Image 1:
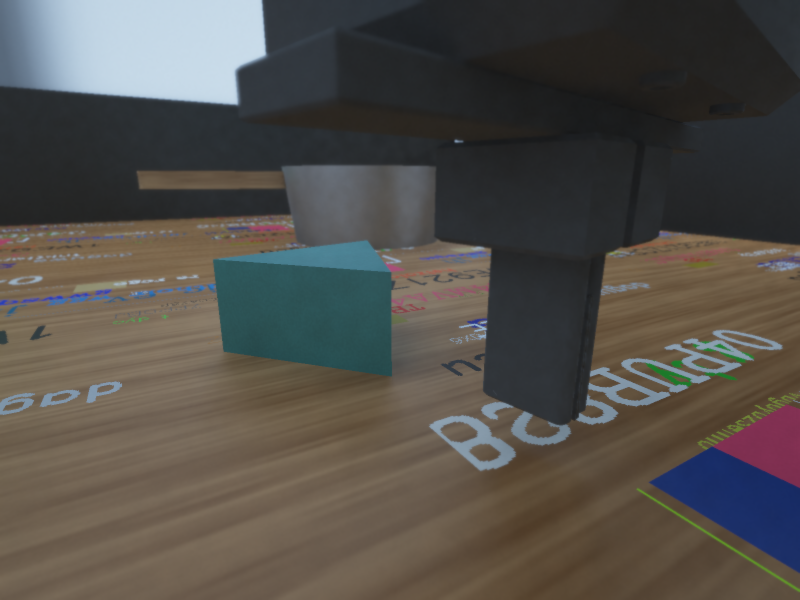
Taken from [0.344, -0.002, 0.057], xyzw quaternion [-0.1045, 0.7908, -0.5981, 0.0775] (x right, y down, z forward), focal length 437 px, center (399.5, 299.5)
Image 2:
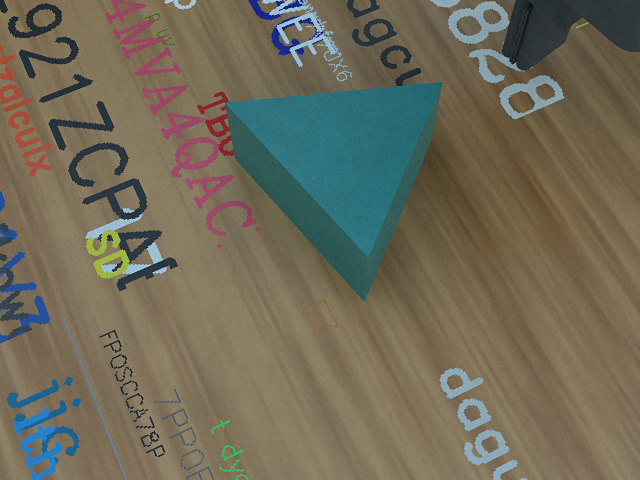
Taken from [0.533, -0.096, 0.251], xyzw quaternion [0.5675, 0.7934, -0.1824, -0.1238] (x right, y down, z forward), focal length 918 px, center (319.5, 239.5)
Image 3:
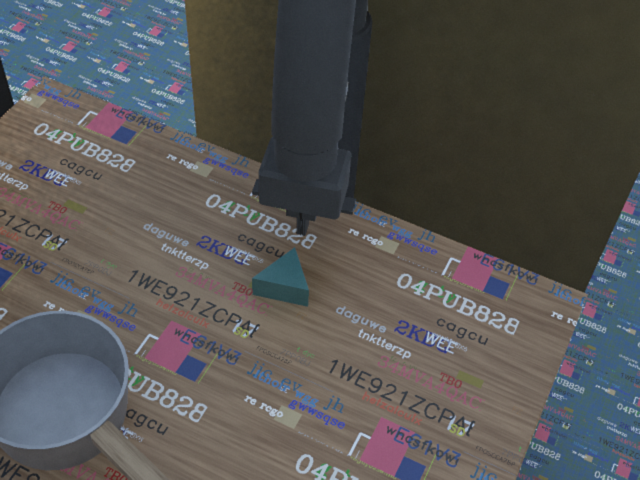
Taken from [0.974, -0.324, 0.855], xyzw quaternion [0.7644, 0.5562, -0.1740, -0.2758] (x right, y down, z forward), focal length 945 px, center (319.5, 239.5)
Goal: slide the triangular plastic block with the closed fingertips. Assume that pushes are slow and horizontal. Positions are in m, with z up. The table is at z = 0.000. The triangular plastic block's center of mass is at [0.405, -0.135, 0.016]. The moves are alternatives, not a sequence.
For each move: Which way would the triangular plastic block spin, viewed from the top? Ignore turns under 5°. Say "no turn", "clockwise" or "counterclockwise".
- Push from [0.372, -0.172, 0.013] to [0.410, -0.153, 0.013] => counterclockwise
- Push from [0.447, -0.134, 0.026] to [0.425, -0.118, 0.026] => counterclockwise
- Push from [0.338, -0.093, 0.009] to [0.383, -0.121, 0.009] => no turn
